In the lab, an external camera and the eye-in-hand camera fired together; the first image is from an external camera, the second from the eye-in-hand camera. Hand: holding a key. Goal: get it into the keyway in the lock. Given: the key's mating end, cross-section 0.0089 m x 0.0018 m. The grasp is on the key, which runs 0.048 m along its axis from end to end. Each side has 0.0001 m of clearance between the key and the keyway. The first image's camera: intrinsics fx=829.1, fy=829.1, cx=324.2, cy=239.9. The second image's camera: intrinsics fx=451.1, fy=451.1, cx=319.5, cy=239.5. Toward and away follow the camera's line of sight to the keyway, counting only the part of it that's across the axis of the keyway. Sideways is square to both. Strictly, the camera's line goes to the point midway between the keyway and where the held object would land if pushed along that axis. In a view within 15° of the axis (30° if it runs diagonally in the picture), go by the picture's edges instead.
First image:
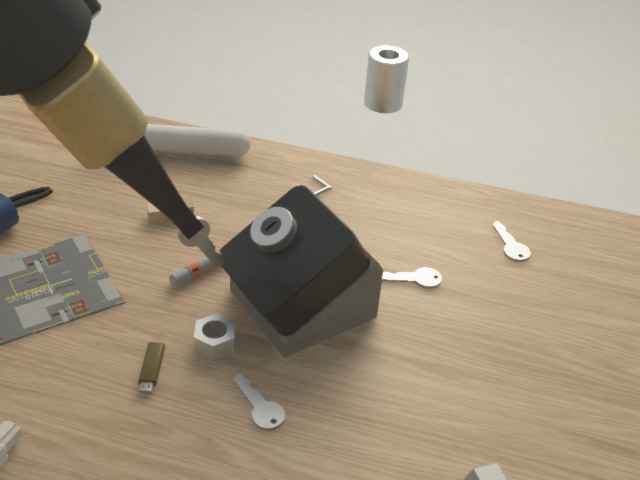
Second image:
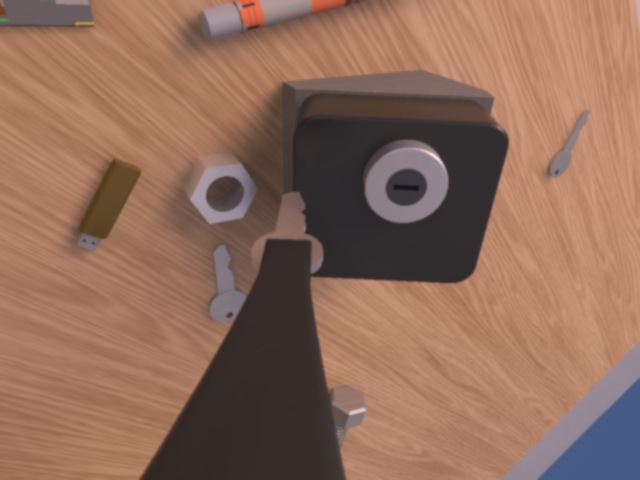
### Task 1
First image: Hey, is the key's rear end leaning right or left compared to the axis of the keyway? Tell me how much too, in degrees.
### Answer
1° right

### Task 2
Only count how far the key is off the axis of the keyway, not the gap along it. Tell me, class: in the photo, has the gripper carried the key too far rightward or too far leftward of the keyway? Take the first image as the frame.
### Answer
It has carried it too far leftward.

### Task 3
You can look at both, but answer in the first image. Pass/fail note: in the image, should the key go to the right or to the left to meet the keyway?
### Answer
To the right

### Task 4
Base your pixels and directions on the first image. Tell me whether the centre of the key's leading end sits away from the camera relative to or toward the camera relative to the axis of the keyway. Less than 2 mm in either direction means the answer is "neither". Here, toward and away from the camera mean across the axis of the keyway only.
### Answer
Toward

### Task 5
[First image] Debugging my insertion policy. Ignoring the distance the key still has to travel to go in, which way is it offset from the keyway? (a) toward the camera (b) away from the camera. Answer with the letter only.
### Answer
a
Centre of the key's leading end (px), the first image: (222, 263)
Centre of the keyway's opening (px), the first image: (270, 225)
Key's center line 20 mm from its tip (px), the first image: (207, 247)
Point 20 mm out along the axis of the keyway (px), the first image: (257, 209)
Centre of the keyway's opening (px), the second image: (406, 187)
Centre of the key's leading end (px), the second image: (295, 194)
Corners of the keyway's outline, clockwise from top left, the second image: (393, 184), (419, 185), (418, 190), (393, 189)
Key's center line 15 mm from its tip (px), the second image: (292, 214)
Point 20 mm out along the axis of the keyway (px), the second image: (414, 214)
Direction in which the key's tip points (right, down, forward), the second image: [0.02, -0.53, 0.85]
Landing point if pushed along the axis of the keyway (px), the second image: (296, 188)
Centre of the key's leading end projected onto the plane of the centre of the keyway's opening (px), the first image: (225, 267)
